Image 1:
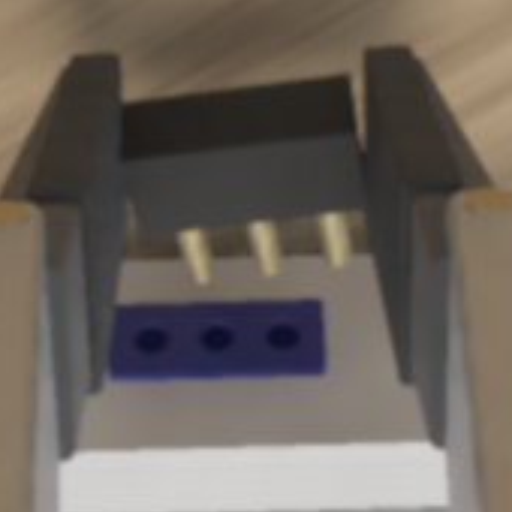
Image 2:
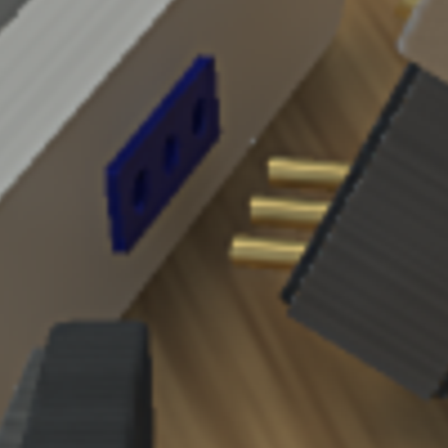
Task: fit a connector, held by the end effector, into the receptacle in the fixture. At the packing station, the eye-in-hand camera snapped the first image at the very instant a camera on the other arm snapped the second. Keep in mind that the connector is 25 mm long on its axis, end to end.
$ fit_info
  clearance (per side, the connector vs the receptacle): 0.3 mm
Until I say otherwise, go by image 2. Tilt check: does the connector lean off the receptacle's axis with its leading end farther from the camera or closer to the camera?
Closer
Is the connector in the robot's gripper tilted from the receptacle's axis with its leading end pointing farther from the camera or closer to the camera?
Closer
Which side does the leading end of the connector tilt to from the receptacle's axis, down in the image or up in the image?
Down
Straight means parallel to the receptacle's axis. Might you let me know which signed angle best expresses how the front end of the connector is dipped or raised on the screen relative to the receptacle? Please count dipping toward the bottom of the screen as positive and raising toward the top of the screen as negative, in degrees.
+4°
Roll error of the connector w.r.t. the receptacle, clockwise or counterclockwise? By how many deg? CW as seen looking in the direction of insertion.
0°
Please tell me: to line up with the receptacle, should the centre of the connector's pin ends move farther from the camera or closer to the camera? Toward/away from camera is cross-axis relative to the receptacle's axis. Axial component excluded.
Farther
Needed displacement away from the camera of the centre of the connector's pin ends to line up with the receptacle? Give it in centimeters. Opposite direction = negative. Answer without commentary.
0.48
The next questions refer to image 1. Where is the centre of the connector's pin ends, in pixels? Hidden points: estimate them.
(269, 264)
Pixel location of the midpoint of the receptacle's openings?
(217, 335)
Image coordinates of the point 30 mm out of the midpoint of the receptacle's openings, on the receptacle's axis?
(208, 171)
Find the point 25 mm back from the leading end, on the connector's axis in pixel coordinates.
(234, 116)
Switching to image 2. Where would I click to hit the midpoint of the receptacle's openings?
(171, 153)
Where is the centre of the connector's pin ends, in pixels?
(253, 210)
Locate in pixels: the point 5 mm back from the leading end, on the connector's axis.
(299, 214)
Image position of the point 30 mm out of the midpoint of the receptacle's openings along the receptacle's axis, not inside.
(435, 194)
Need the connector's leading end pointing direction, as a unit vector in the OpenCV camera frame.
[-0.98, -0.10, 0.18]
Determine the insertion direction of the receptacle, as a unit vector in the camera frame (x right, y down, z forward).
[-0.94, -0.17, 0.30]
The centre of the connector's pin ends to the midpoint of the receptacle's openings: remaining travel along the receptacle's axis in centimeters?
1.20 cm
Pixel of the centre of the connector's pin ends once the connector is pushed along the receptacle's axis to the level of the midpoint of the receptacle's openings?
(148, 193)
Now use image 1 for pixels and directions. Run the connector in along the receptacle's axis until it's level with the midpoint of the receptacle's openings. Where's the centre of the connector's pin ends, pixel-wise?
(270, 325)
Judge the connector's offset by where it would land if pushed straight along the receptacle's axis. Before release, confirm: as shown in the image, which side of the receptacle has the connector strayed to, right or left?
Right
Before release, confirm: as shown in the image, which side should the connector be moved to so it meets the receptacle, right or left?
Left
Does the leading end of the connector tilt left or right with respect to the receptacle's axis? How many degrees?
Right, 8°
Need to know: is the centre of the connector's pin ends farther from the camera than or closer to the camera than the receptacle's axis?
Farther
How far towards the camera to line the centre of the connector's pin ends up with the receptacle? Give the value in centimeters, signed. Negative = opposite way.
0.12
